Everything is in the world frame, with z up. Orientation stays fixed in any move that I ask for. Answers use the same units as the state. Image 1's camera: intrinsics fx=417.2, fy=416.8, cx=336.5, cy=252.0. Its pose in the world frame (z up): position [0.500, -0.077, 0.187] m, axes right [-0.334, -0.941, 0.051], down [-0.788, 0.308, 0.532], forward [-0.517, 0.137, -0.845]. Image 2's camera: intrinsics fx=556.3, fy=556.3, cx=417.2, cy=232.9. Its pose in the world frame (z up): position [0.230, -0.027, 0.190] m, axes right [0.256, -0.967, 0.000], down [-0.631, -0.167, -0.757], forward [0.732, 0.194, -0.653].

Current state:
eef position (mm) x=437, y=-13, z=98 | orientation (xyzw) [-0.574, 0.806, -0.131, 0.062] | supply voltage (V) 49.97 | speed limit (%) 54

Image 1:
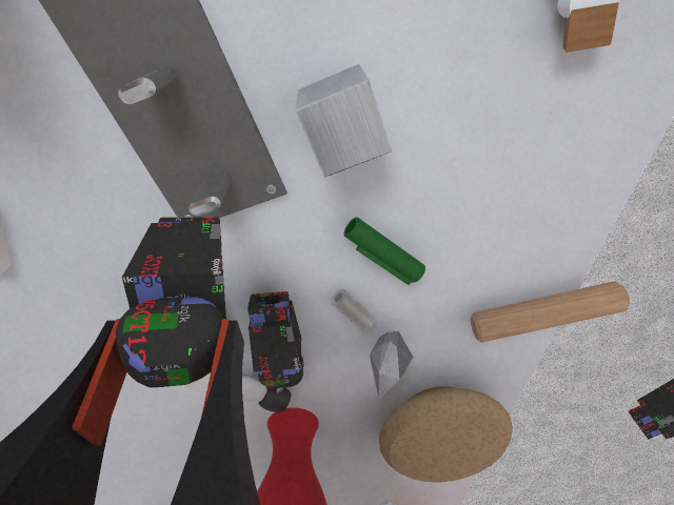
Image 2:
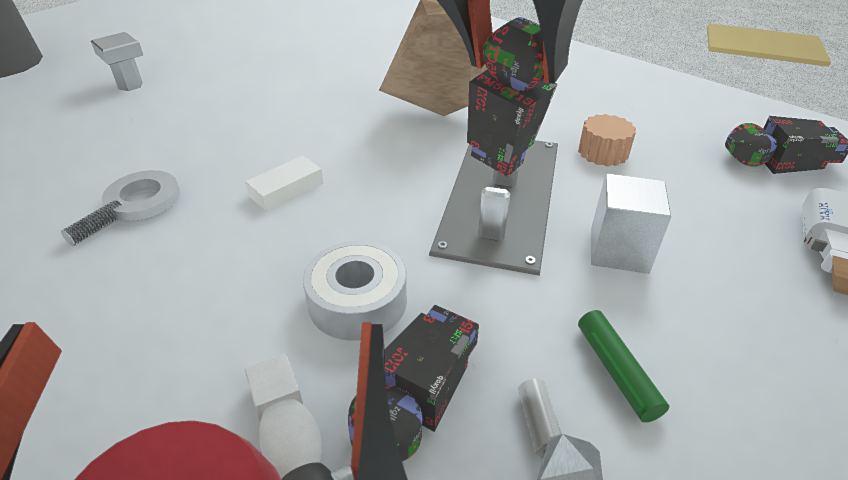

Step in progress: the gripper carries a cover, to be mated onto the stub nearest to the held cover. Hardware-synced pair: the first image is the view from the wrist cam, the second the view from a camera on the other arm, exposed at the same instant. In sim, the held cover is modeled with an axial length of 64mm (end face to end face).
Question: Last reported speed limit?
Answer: 54%
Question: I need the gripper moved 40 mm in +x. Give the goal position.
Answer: x=477, y=-13, z=98
